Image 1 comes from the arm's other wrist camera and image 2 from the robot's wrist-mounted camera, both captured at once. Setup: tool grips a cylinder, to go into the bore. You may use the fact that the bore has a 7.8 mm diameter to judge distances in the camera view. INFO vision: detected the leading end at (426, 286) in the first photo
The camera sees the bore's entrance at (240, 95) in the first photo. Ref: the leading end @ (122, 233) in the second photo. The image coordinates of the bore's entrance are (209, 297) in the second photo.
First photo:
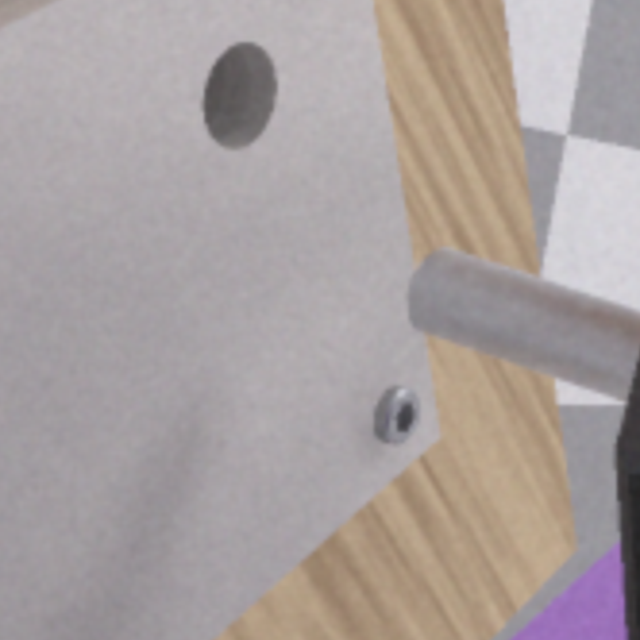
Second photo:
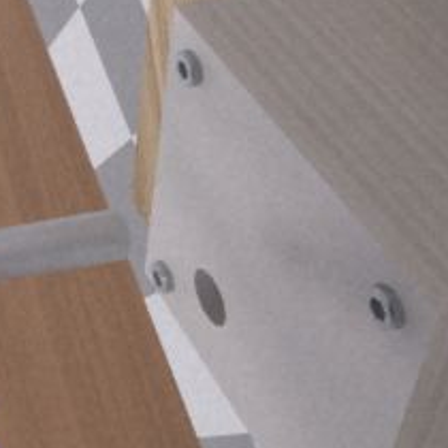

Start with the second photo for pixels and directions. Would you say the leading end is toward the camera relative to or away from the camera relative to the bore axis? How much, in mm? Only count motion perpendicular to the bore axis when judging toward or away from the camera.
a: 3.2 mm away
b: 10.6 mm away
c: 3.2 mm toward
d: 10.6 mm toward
d

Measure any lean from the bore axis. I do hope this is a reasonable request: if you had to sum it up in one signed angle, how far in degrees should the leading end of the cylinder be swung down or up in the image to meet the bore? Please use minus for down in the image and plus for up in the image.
+5°

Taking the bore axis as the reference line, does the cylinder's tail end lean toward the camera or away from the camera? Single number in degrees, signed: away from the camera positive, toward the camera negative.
-6

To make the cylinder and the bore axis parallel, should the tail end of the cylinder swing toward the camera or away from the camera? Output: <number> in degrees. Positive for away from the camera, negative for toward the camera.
6

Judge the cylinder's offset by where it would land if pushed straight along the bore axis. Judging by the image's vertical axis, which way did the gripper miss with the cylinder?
Up

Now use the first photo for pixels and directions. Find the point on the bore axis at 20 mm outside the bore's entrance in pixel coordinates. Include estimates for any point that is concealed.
(469, 133)

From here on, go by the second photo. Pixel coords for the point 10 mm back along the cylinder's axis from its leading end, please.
(49, 246)

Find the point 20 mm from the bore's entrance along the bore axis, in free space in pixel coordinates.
(69, 340)

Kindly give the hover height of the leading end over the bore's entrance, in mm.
12.0

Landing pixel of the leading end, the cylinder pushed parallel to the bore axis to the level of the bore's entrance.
(210, 207)

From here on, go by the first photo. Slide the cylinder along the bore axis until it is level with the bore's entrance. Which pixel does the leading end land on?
(297, 260)
